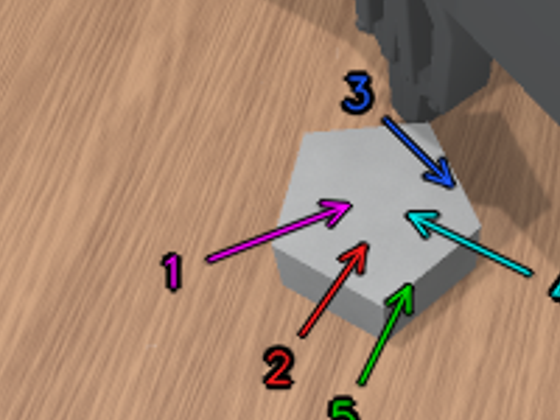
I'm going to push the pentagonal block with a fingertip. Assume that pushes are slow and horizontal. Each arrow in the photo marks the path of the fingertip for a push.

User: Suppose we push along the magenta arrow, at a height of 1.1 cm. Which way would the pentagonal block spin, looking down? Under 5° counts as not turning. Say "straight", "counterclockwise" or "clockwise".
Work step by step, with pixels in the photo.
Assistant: The push goes from (209, 259) to (347, 205).
In the photo, it goes mostly right.
The center of mass is at (375, 226). Projected to the push's height, it's at (375, 235).
The push's line passes above the center of mass.
Pushing right, above the center of mass, turns it clockwise.
Answer: clockwise
